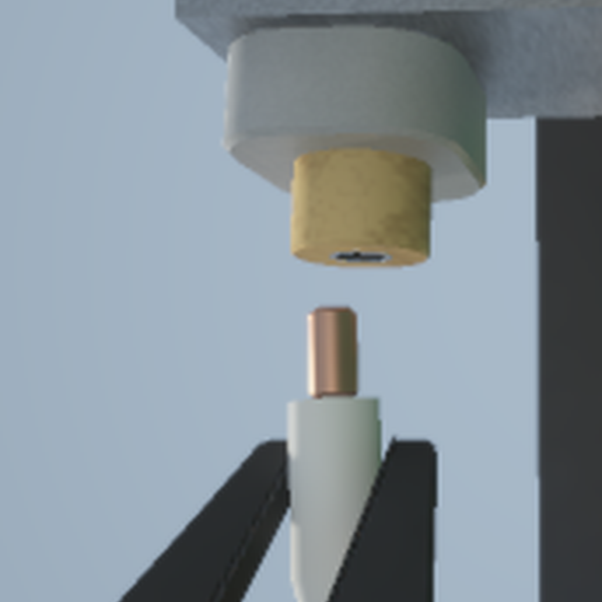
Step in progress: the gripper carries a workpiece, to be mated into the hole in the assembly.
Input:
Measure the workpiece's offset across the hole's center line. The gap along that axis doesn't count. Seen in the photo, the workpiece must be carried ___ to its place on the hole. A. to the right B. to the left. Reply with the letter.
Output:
A

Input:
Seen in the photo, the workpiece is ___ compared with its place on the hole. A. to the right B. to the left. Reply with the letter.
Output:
B

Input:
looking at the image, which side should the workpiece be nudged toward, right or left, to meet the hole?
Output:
right

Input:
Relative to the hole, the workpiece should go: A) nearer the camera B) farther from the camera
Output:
B

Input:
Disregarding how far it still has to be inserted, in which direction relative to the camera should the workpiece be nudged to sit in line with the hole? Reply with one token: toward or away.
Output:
away

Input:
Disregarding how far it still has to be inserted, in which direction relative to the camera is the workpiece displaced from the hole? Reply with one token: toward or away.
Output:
toward

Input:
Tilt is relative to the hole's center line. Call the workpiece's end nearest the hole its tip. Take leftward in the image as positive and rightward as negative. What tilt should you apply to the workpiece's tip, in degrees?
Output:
-3°
